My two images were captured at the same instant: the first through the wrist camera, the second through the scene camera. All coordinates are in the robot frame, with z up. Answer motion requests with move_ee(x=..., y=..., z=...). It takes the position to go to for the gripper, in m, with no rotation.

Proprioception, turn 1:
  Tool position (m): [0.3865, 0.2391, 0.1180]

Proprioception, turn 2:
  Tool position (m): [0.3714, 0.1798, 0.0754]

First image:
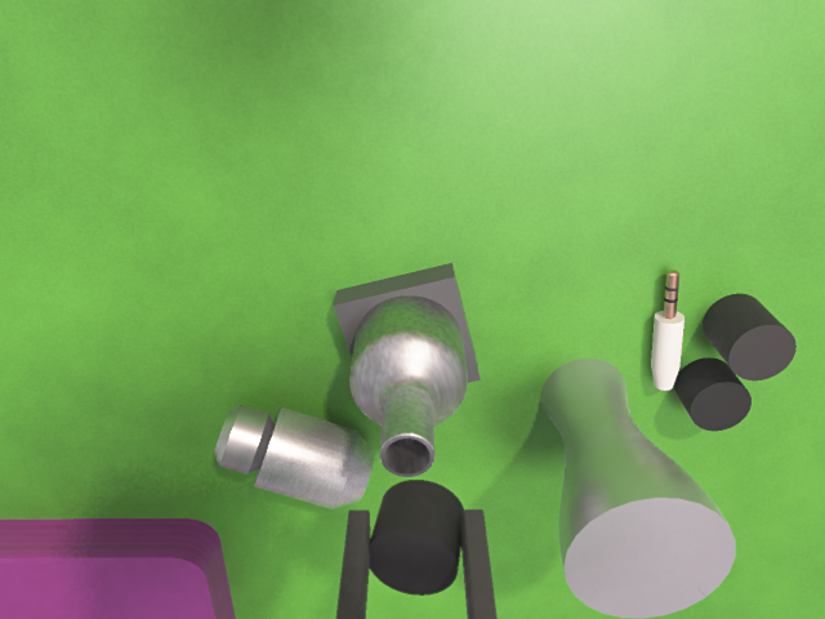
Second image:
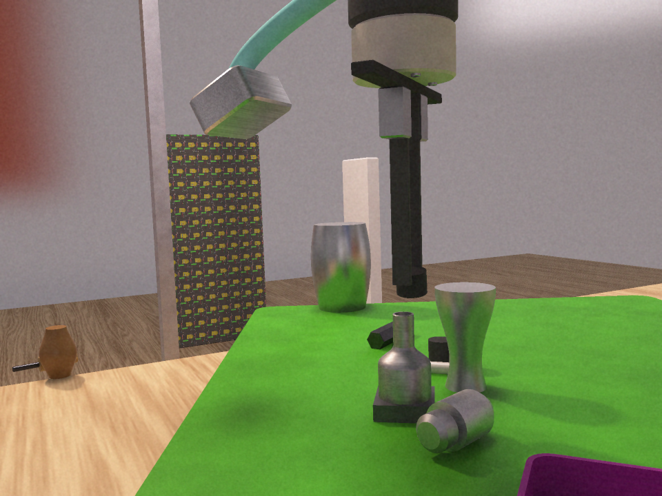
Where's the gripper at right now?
[0.3714, 0.1798, 0.0754]

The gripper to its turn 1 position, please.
move_ee(x=0.3865, y=0.2391, z=0.1180)

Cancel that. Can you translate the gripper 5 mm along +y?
move_ee(x=0.3714, y=0.1848, z=0.0754)

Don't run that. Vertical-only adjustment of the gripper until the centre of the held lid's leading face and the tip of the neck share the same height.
move_ee(x=0.3714, y=0.1798, z=0.0640)
